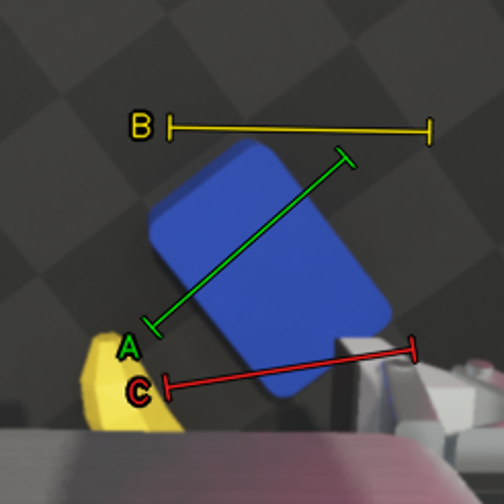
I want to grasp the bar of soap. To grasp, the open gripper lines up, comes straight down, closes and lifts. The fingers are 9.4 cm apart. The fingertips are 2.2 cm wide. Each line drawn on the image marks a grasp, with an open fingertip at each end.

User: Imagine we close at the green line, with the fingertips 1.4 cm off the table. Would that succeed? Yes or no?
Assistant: Yes
